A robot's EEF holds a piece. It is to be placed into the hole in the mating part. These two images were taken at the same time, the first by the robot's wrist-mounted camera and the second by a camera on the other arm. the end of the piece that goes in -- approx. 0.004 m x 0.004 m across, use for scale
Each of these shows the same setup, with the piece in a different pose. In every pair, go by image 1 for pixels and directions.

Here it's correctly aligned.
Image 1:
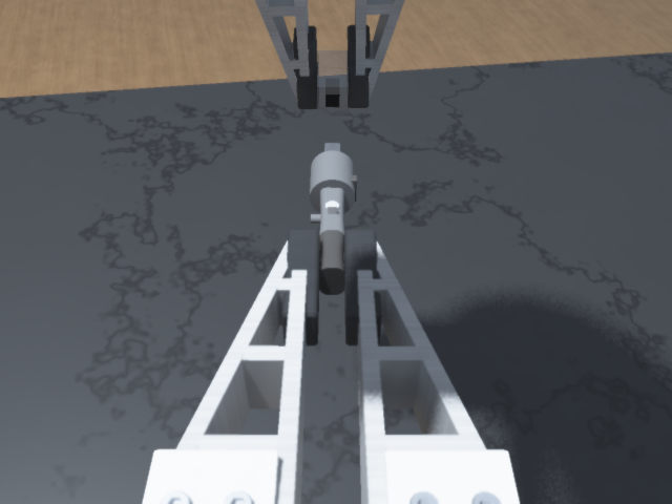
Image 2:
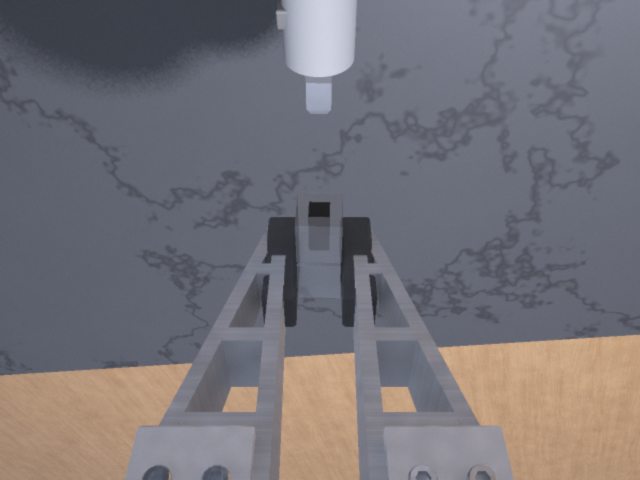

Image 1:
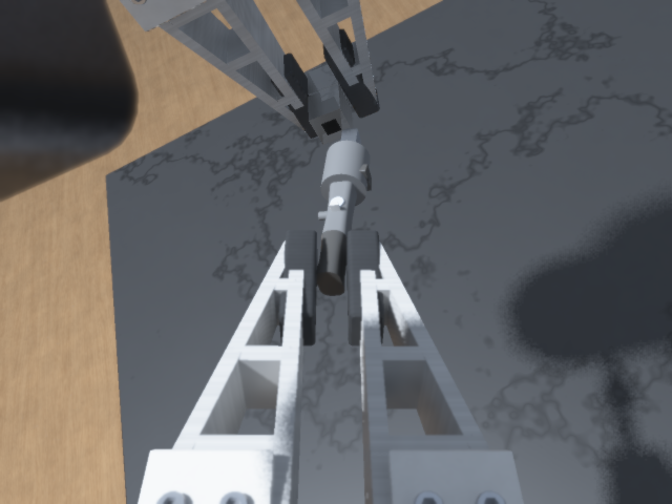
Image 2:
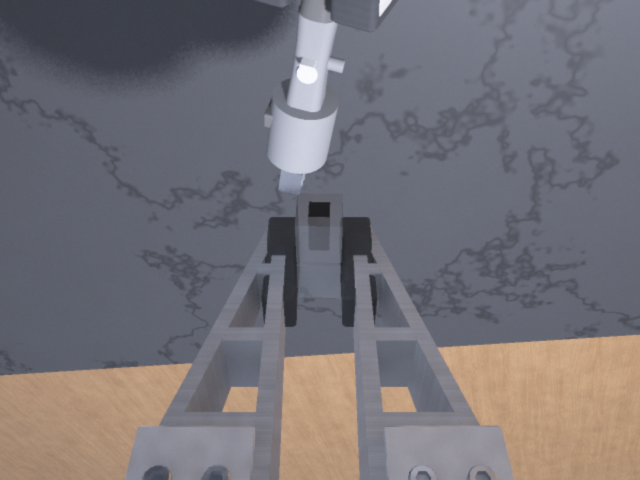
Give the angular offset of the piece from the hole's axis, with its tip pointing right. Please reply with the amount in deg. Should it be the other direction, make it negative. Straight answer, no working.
9
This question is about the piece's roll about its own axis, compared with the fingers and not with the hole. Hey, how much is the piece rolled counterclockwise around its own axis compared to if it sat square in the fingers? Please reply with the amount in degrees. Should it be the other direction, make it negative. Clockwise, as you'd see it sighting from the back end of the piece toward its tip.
14
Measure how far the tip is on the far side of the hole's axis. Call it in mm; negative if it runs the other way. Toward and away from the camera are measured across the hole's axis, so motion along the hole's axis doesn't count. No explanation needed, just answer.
-1

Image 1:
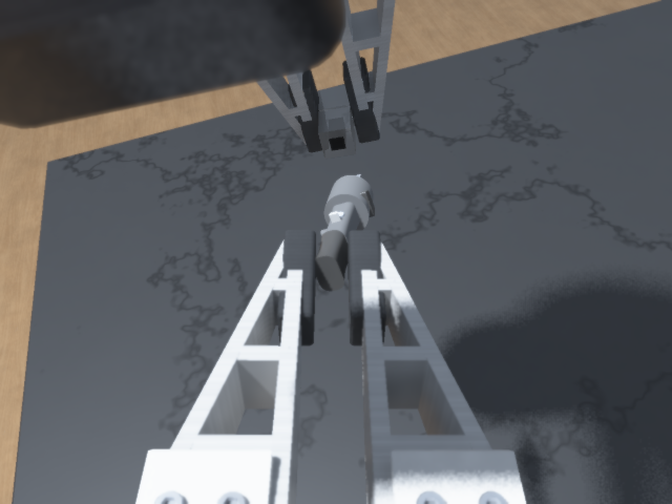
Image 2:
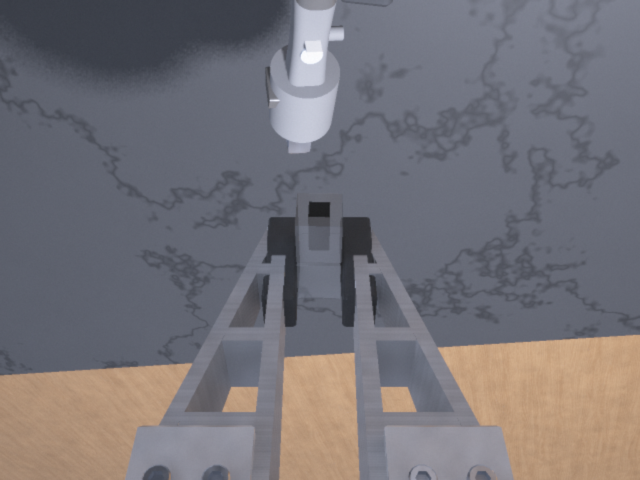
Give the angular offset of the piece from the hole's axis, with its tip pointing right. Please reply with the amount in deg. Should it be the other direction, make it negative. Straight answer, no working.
8
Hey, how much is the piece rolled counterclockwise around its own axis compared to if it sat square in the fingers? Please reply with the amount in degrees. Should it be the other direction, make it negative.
21
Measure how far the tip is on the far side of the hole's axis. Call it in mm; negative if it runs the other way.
5

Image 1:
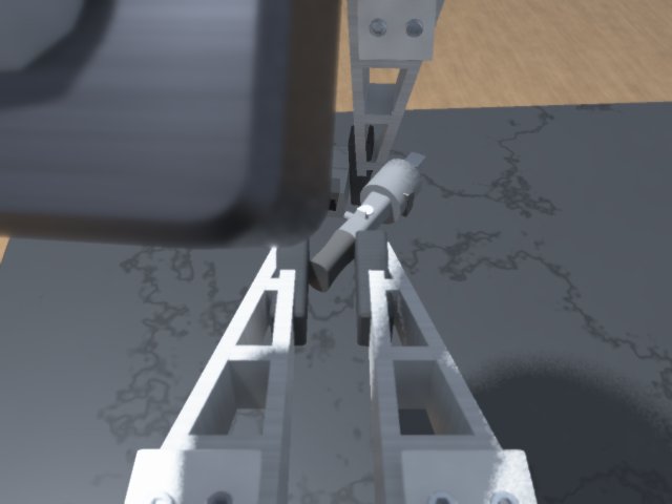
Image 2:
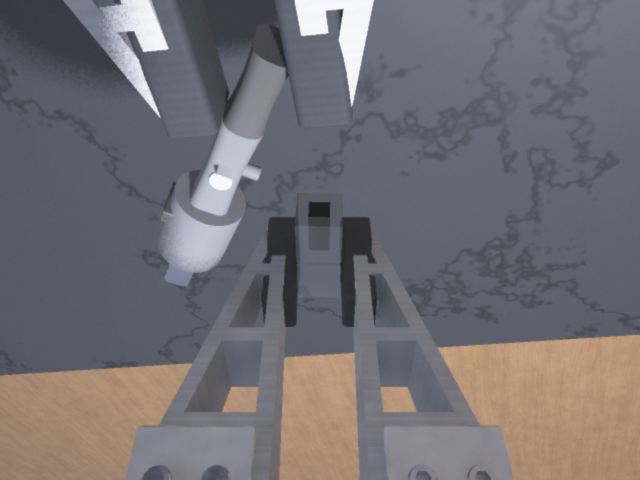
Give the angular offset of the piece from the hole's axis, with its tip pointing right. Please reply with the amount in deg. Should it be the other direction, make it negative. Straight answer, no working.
24
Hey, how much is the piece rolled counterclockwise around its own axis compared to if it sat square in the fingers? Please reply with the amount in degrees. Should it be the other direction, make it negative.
0
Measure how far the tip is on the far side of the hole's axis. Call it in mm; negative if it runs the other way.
-20
